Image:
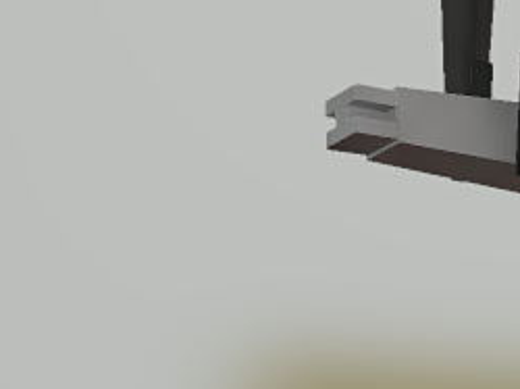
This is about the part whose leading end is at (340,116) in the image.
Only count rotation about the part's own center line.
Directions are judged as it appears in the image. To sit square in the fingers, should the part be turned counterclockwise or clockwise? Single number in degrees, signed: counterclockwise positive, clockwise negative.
-15
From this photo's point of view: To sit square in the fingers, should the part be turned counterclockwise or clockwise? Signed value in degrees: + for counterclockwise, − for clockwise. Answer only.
-15
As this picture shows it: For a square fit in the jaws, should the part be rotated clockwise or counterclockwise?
Clockwise
